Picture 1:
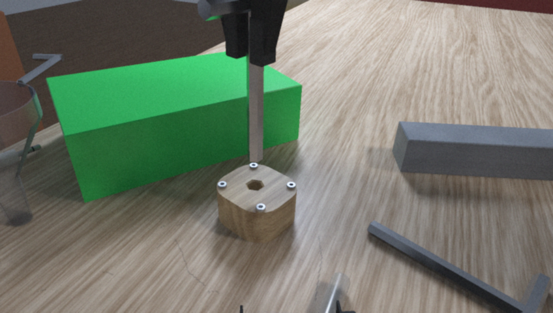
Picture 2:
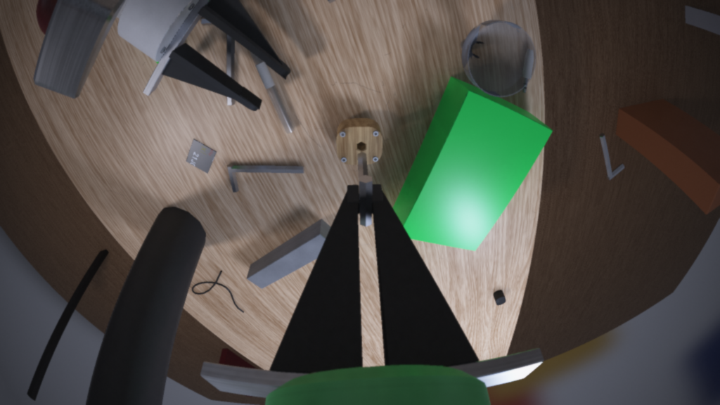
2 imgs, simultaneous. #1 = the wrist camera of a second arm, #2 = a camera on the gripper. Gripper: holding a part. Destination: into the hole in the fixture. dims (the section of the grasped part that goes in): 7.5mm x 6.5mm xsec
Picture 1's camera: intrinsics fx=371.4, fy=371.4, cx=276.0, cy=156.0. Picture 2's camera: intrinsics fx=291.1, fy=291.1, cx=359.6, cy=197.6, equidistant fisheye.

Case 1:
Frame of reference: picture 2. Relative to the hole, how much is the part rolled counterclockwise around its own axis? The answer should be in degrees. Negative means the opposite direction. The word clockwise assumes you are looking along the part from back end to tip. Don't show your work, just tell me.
0
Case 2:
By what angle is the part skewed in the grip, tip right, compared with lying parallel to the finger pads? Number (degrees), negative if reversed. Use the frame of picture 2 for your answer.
0
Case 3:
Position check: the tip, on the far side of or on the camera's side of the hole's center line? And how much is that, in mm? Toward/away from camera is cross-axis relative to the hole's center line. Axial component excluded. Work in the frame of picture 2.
0.0 mm
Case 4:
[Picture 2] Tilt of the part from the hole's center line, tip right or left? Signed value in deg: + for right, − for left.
0
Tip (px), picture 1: (255, 158)
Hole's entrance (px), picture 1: (255, 185)
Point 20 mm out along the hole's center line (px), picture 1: (255, 151)
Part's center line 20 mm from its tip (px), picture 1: (255, 121)
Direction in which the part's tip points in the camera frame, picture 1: [-0.03, 0.84, 0.54]
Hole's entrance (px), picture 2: (361, 146)
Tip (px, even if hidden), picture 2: (361, 155)
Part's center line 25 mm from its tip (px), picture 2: (362, 173)
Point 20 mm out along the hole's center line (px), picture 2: (362, 158)
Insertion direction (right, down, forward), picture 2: [-0.02, -0.59, 0.80]
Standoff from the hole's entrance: 15.7 mm
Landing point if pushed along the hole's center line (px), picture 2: (361, 146)
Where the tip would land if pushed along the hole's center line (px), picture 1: (255, 185)
